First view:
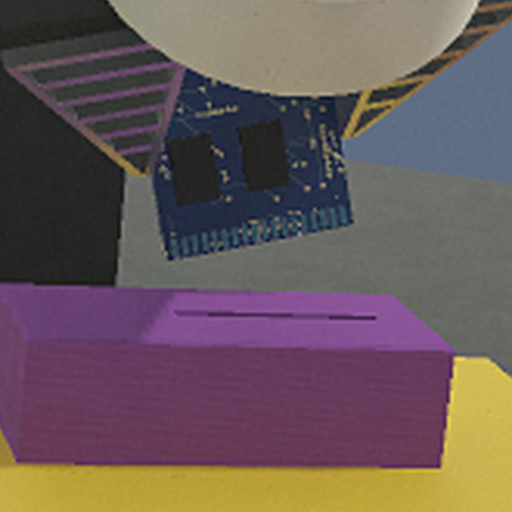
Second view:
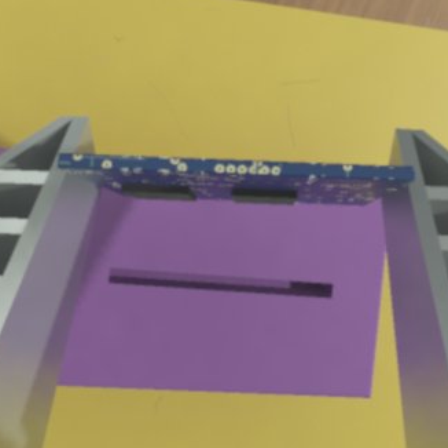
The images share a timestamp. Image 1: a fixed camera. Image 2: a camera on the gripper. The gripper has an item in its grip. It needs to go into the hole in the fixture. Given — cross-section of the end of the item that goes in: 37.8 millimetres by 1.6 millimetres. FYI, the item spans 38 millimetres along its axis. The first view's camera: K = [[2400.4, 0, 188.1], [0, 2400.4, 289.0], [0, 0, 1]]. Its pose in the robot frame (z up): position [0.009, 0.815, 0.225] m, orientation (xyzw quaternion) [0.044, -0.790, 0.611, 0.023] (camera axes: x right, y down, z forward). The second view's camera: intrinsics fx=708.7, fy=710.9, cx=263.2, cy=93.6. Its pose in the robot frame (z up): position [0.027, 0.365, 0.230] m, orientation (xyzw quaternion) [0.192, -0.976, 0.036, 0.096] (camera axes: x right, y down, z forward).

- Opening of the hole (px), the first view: (276, 315)
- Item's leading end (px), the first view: (259, 242)
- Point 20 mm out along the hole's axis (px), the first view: (287, 211)
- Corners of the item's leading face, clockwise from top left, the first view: (164, 261), (350, 224), (353, 224), (167, 261)
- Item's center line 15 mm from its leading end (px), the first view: (247, 165)
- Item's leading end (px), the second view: (244, 196)
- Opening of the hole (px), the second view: (224, 283)
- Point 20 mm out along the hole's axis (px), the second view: (244, 315)
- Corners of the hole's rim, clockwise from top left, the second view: (109, 267), (333, 283), (331, 298), (108, 283)
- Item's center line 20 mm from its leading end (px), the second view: (241, 183)
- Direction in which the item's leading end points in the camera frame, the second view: [0.00, 0.22, 0.98]
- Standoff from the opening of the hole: 9.9 mm
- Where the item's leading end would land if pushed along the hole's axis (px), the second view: (234, 190)
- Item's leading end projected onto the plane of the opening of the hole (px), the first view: (254, 292)
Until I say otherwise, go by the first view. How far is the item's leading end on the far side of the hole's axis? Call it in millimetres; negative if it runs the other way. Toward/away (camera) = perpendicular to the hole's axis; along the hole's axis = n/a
+15.2
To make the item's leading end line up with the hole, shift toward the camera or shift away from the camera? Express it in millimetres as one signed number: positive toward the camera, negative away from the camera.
+15.2
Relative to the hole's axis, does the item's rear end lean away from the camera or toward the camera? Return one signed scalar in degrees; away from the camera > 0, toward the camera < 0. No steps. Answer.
+5.7
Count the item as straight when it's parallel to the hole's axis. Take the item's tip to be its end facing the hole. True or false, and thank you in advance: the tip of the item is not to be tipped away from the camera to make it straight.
False
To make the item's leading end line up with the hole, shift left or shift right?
Right
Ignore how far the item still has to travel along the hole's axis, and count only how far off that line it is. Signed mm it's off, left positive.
4.5 mm
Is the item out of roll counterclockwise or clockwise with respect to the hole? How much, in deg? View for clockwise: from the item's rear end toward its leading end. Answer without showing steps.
3.3° counterclockwise
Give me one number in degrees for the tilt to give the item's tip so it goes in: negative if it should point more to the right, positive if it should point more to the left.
+14.7°
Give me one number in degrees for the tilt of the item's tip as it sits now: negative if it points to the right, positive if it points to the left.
-14.7°
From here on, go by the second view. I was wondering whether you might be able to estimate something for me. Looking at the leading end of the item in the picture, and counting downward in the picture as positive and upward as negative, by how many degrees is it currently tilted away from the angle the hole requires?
+10.8°
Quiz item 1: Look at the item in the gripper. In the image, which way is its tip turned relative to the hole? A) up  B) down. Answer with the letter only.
B
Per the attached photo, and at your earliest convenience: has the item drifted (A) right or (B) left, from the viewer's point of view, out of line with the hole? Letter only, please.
A
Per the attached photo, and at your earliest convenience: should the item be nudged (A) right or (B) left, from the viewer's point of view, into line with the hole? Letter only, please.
B
